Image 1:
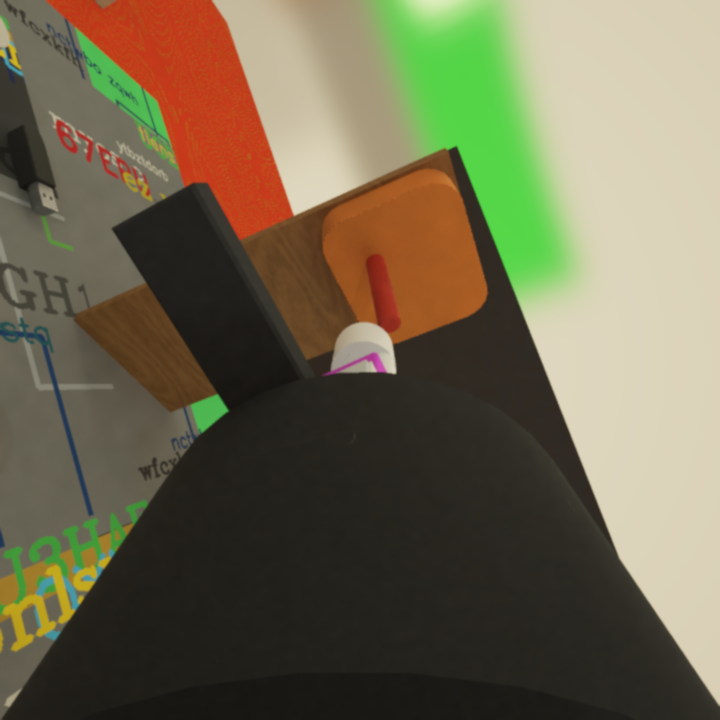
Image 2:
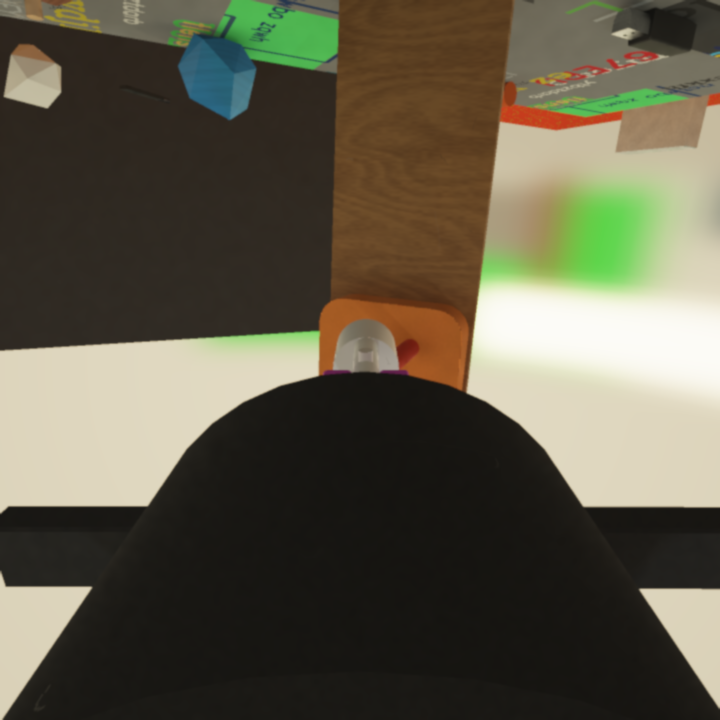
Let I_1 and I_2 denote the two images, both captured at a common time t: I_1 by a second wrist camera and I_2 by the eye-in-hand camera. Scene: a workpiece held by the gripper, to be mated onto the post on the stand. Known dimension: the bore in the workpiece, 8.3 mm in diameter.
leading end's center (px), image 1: (363, 349)
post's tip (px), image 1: (389, 325)
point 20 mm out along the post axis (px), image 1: (398, 363)
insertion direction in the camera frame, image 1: [-0.09, -0.66, 0.75]
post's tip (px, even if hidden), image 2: (376, 376)
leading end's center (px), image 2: (366, 346)
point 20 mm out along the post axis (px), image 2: (354, 394)
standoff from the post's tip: 3.7 mm
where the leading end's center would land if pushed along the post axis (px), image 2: (369, 344)
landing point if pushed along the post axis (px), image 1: (362, 343)
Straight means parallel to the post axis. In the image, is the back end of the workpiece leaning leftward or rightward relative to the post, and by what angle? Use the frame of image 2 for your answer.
Rightward, 21°
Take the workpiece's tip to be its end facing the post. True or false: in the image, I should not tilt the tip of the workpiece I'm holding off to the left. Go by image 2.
True
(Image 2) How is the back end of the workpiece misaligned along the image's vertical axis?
Tilted down
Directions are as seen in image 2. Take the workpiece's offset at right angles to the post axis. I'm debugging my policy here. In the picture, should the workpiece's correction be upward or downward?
Downward
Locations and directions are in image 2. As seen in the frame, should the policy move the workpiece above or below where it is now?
Below
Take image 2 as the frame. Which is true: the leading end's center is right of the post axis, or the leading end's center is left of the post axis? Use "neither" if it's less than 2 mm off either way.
left
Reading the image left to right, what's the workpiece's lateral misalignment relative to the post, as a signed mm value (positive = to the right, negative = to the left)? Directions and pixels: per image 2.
-2.5 mm
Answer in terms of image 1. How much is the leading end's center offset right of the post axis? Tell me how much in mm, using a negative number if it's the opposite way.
-10.3
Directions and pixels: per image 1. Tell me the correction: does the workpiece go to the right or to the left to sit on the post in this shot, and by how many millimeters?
To the right, 10.3 millimeters
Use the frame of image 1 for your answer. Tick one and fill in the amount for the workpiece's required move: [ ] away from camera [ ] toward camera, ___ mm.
Toward camera, 5.5 mm
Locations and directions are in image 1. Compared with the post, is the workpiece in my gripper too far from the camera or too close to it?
It's too far from the camera.
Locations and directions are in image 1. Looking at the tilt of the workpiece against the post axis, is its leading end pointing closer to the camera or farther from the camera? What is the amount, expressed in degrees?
farther, 22°
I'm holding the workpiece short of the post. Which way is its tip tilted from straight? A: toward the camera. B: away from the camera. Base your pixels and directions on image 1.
B
